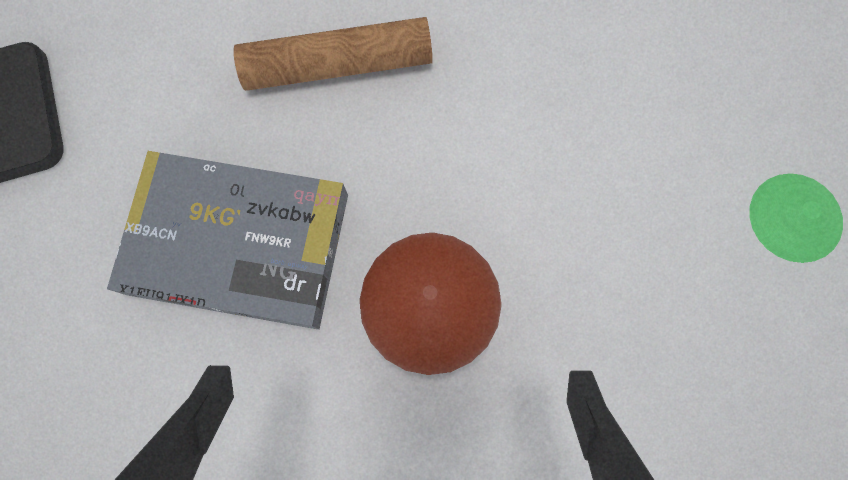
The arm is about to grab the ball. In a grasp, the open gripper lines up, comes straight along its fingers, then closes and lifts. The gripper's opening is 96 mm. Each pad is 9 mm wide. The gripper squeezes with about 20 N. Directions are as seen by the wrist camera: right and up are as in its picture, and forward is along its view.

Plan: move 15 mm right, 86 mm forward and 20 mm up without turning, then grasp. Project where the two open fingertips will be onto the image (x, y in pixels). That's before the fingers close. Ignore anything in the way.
(329, 287) and (556, 290)

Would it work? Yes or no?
Yes

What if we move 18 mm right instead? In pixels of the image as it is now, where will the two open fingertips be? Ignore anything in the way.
(294, 381) and (629, 386)

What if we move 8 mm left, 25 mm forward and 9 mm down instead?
(231, 393) and (525, 397)

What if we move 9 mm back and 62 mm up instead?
(222, 162) and (575, 165)
